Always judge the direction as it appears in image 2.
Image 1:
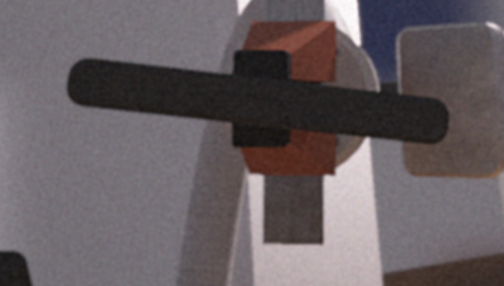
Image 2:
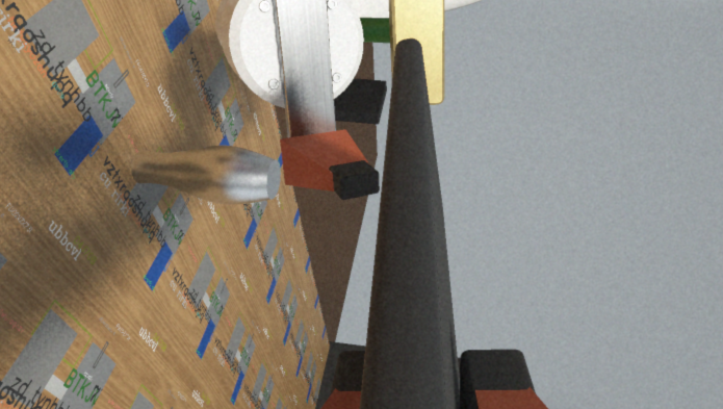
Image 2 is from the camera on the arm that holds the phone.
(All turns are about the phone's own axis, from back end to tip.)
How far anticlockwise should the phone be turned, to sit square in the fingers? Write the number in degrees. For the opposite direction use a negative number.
-7
